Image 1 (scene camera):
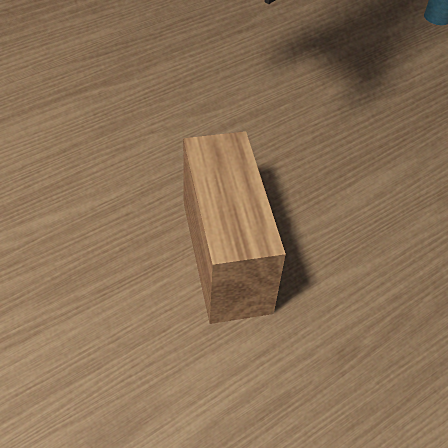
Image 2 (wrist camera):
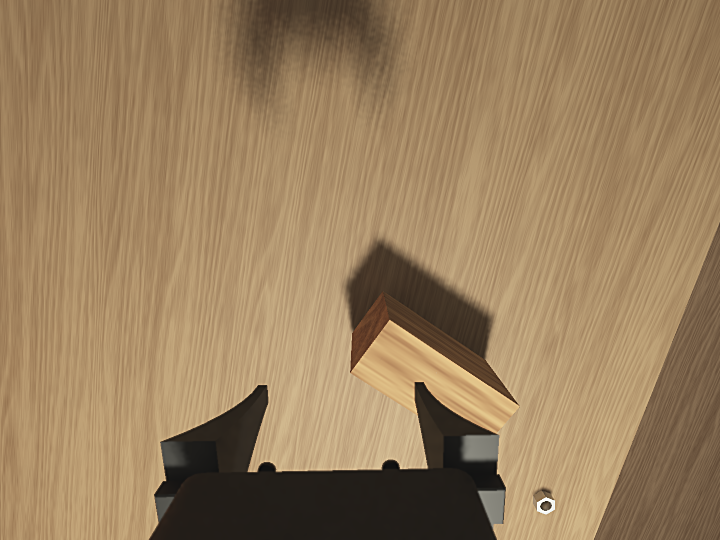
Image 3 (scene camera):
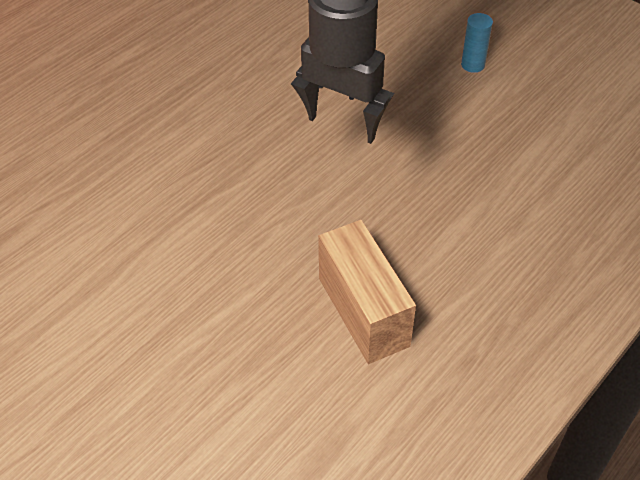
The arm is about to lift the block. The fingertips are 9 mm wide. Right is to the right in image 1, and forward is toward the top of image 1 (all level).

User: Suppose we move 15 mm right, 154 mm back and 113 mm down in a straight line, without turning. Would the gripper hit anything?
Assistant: No
